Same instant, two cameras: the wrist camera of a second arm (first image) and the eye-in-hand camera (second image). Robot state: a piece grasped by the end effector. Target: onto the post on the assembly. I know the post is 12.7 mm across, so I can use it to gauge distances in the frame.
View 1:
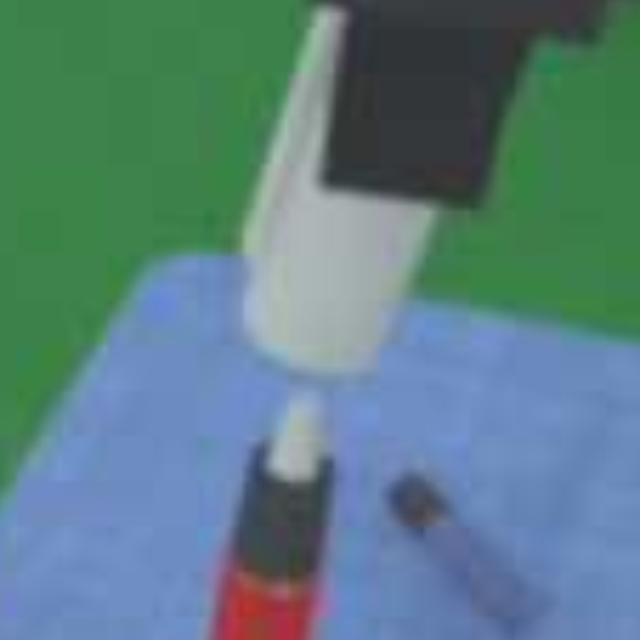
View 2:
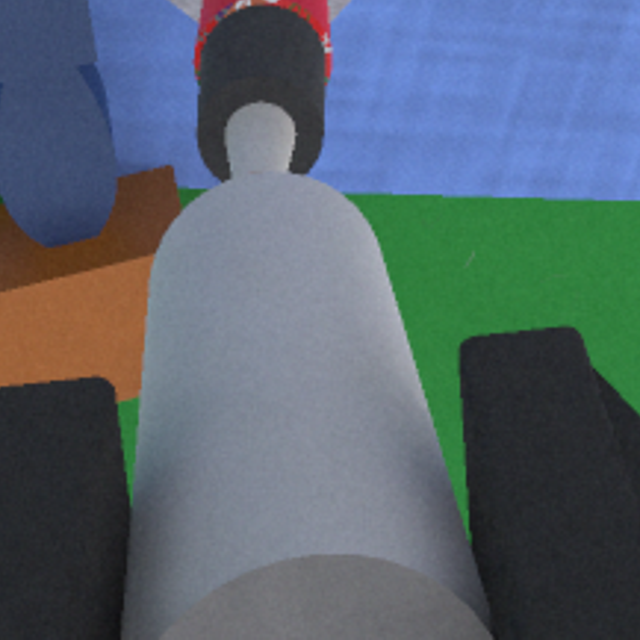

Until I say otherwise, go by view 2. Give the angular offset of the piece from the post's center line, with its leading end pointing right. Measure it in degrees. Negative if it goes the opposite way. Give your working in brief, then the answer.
Leading end at (267, 285)
30 mm back along its center line: (295, 543)
If it were straight, that would be at (260, 615)
The difference has a component of 33.1 px right
At about 18.85 px/mm, that's 33.1 / 18.85 = 1.8 mm
Its rear end leans asin(1.8 / 30) = 3° that way, so its leading end points left
=> -3
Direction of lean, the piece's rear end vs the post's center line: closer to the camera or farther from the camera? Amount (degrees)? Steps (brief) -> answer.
Leading end at (267, 285)
30 mm back along its center line: (295, 543)
If it were straight, that would be at (260, 615)
The difference has a component of 66.0 px closer to the camera
At about 16.31 px/mm, that's 66.0 / 16.31 = 4.0 mm
Its rear end leans asin(4.0 / 30) = 8° that way, so its leading end points farther from the camera
=> Closer, 8 deg
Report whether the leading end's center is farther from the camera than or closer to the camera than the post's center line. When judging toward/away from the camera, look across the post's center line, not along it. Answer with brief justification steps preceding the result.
View 2: leading end at (267, 285), post at (258, 192)
View 1: leading end at (311, 328), post at (306, 402)
Let g be the gap along the axis, d the offset away from view 2's camera, and s the offset to the right in view 2
s ≈ 1.0 mm
In view 2 it looks 6.6 mm out along the axis: 0.49 g + 0.87 d - 0.01 s = 6.6
In view 1 it looks 8.9 mm out along the axis: 0.83 g + 0.03 d - 0.55 s = 8.9
Solving: g = 11.3 mm, d = 1.2 mm
=> Farther
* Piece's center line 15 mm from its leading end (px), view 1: (347, 230)
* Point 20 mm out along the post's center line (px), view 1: (333, 265)
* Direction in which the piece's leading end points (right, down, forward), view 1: [-0.28, 0.75, 0.60]
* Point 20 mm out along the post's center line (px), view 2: (252, 344)
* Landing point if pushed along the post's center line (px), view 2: (269, 205)
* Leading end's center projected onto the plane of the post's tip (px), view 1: (296, 404)
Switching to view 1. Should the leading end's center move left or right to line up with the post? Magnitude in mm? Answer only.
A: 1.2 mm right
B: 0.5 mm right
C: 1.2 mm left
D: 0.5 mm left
A
